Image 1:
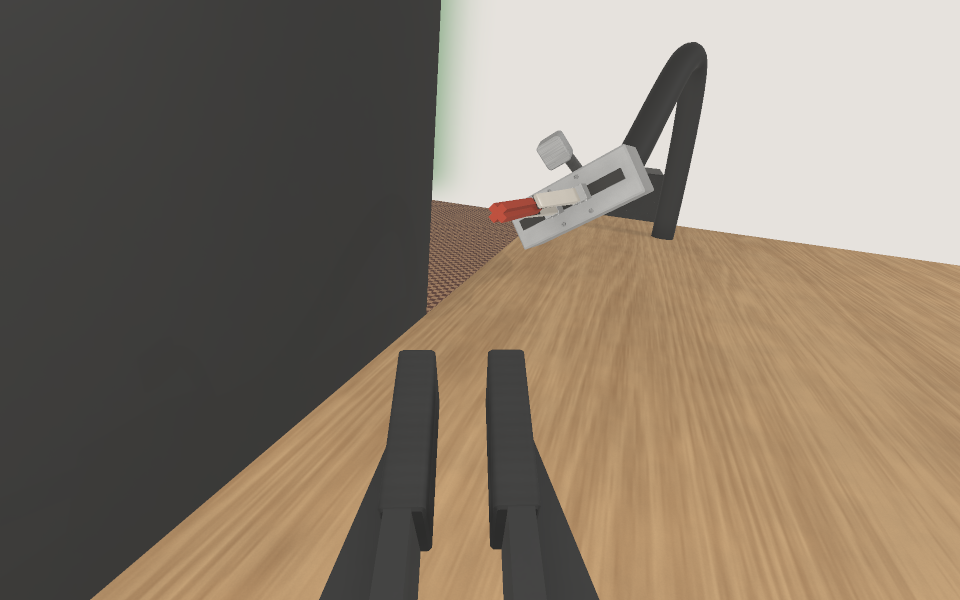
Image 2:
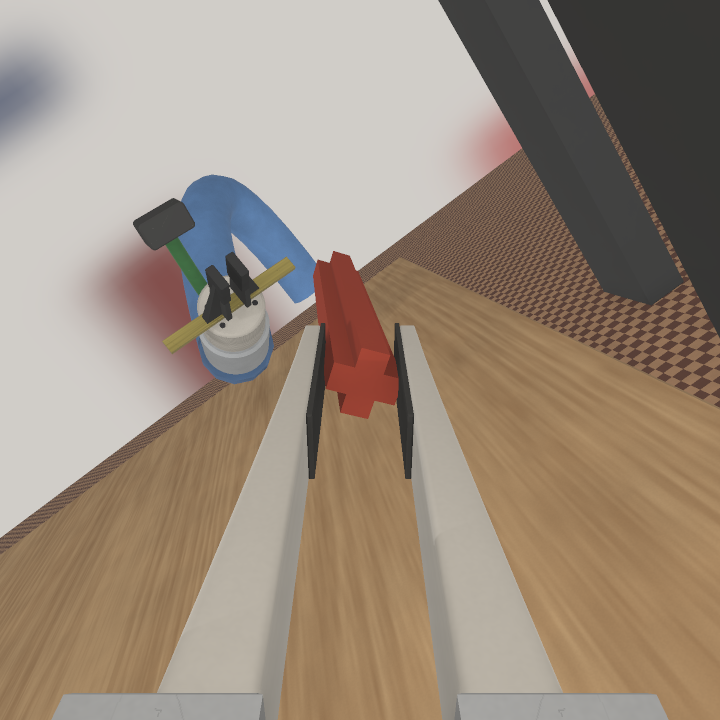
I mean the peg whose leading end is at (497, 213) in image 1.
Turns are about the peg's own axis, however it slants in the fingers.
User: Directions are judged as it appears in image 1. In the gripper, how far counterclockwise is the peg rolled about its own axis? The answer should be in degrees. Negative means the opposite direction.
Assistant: 17
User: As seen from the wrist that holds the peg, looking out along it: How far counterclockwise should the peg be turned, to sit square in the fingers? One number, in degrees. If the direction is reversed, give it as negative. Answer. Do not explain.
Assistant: 17
